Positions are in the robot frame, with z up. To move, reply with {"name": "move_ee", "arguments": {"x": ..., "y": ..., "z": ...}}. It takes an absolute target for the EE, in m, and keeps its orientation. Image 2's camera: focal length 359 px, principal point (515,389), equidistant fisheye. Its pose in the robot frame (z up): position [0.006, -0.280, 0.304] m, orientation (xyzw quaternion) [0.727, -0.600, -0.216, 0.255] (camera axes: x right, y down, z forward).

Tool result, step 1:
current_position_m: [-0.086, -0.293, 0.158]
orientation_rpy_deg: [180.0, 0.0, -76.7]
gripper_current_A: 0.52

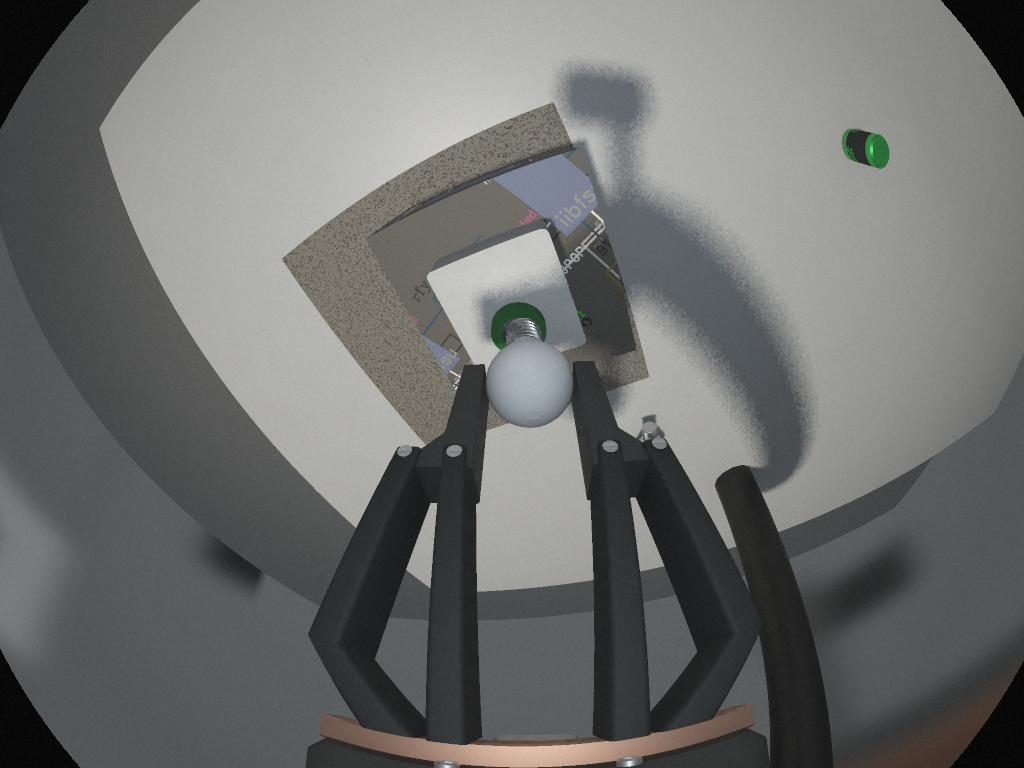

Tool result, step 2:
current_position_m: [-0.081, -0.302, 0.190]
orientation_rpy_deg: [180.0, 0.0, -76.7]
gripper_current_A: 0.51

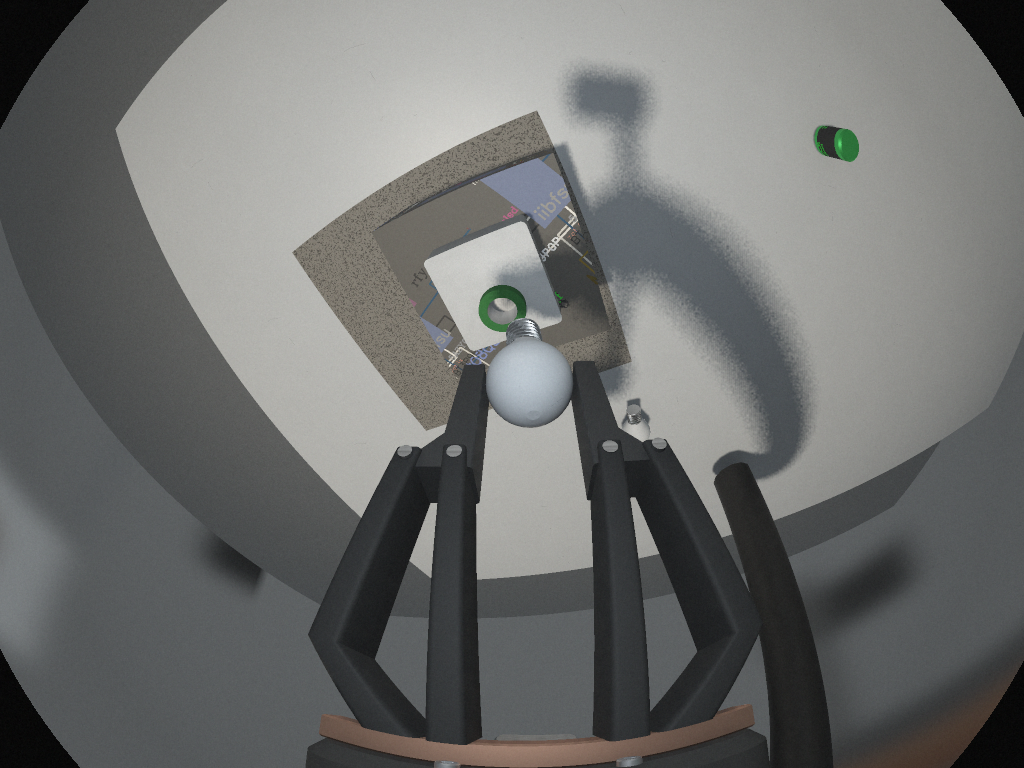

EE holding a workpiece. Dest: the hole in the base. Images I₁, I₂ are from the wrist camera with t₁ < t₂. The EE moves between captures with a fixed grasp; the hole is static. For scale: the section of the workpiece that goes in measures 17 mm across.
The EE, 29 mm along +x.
{"name": "move_ee", "arguments": {"x": -0.052, "y": -0.302, "z": 0.190}}

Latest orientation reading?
[180.0, 0.0, -76.7]

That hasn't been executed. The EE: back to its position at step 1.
{"name": "move_ee", "arguments": {"x": -0.086, "y": -0.293, "z": 0.158}}
